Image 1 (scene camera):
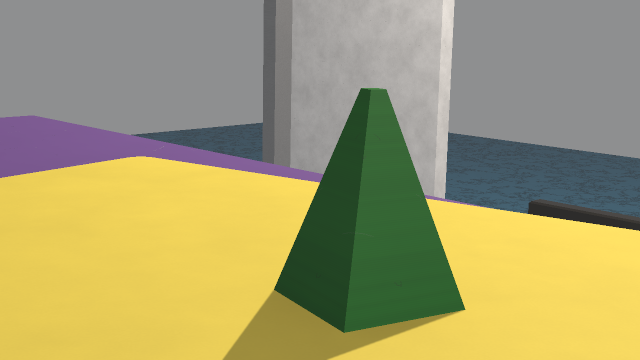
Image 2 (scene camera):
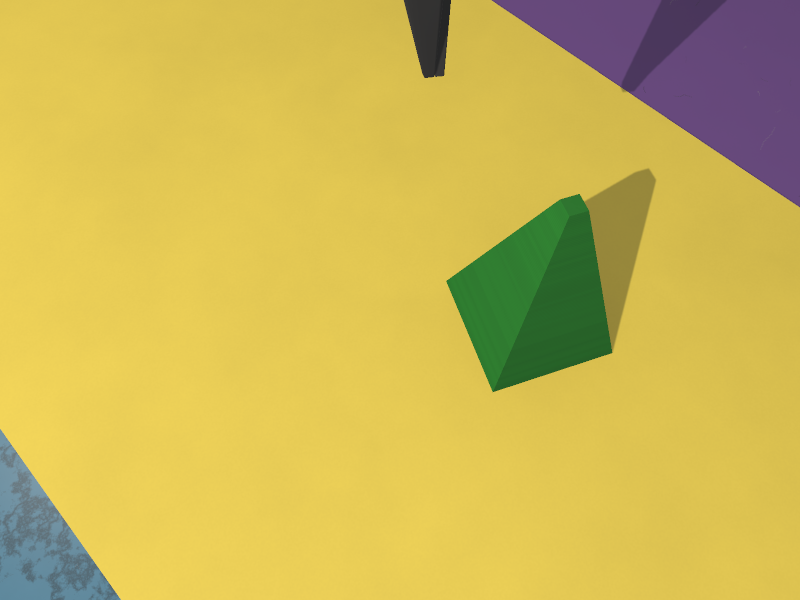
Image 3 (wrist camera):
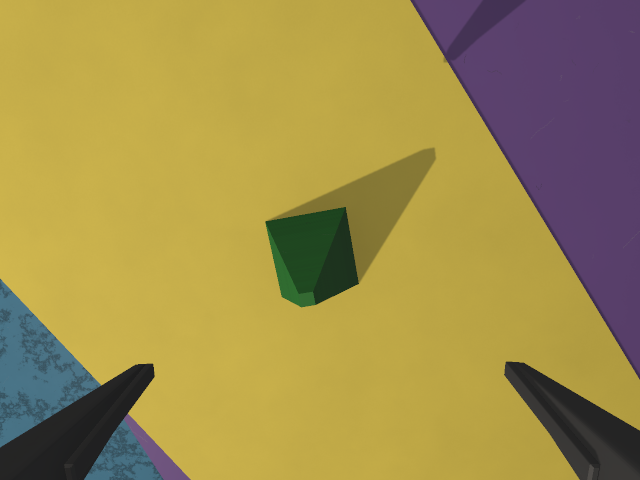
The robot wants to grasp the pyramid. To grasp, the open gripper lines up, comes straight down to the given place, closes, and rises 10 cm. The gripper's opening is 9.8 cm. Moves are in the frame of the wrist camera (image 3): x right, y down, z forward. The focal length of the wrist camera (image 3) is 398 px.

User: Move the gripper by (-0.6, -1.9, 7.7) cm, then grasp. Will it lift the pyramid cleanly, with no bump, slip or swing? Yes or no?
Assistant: Yes
